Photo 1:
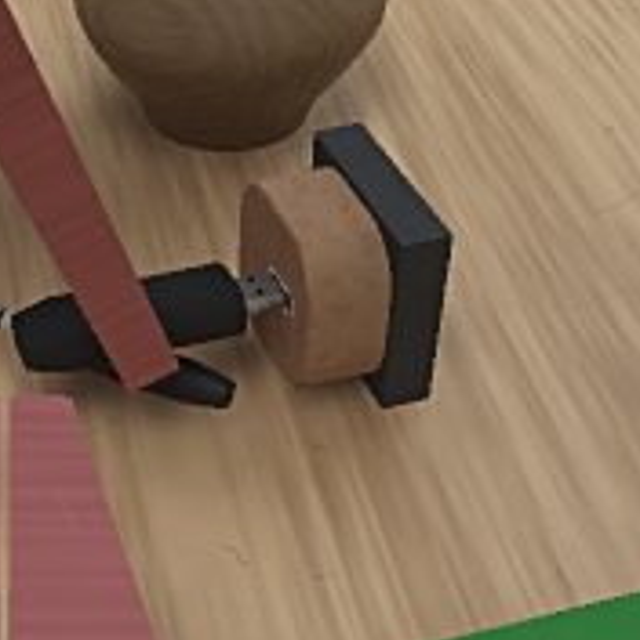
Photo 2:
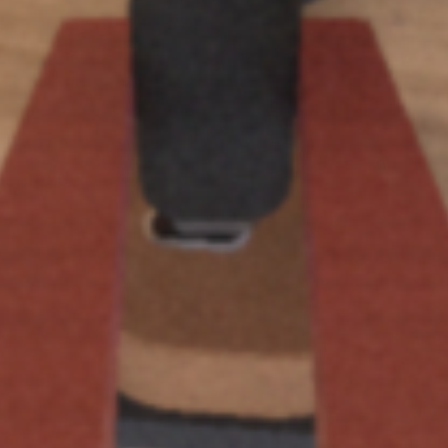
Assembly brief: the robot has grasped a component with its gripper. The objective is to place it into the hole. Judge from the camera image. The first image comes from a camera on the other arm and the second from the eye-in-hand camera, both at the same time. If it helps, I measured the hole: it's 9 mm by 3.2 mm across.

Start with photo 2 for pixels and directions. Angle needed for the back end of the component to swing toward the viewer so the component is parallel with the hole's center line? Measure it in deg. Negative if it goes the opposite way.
0
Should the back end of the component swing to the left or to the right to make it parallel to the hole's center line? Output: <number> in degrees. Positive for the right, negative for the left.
0
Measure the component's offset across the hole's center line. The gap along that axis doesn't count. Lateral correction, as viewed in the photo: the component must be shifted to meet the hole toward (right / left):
Left
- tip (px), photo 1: (275, 288)
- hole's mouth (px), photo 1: (280, 291)
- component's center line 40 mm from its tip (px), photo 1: (25, 341)
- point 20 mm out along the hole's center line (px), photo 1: (156, 318)
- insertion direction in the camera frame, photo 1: [0.97, -0.21, 0.14]
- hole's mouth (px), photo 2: (196, 227)
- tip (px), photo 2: (215, 222)
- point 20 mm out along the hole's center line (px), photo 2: (194, 112)
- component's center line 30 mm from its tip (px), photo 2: (215, 39)
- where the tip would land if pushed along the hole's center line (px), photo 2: (215, 222)
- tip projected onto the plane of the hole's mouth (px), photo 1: (276, 288)
